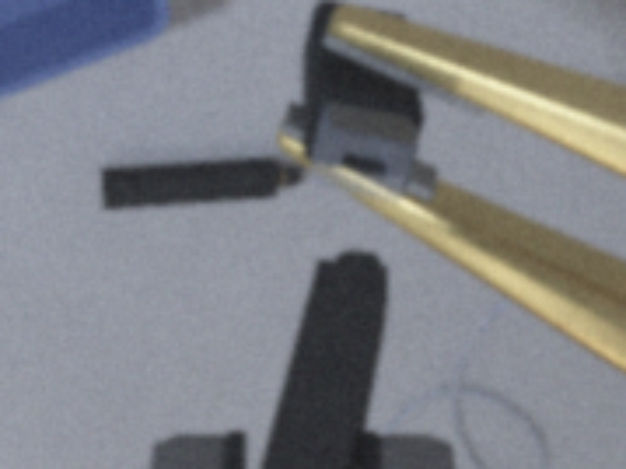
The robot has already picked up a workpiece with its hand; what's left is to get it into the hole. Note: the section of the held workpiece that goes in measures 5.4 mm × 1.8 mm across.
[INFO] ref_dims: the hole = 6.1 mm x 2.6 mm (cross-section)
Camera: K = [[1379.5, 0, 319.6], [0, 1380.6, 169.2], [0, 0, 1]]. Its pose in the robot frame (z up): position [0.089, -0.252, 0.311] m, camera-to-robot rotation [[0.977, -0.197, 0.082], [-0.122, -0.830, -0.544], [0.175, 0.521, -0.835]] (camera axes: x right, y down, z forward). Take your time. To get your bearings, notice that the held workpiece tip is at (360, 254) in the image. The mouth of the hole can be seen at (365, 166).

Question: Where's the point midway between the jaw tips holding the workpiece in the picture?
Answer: (302, 445)
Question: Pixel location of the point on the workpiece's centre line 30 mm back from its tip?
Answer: (321, 421)
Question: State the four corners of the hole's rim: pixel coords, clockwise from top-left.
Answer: (345, 154), (389, 162), (385, 178), (340, 170)
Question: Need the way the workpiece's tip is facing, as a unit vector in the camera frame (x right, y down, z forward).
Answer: [0.16, -0.52, 0.84]
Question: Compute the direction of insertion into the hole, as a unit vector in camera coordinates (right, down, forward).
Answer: [-0.01, -0.51, 0.86]
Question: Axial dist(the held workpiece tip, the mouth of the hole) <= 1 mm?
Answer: No
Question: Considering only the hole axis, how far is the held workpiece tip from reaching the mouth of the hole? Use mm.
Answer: 21 mm
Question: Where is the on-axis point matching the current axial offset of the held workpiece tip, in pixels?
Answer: (372, 256)
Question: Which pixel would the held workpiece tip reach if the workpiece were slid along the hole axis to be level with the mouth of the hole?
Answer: (355, 165)
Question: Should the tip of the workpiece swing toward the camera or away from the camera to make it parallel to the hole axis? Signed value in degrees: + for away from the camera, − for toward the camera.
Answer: 0
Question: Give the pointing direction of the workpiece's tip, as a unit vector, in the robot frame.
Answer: [0.32, -0.05, -0.94]
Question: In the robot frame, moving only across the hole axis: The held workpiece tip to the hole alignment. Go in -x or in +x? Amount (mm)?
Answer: +x, 1 mm
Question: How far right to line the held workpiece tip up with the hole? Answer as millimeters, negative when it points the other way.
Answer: 1
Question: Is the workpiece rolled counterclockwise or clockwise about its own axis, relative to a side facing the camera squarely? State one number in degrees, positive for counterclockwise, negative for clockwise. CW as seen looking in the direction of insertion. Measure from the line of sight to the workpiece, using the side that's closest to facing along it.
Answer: 9
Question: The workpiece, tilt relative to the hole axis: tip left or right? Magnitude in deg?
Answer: Right, 10°
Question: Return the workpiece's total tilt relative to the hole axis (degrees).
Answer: 10°
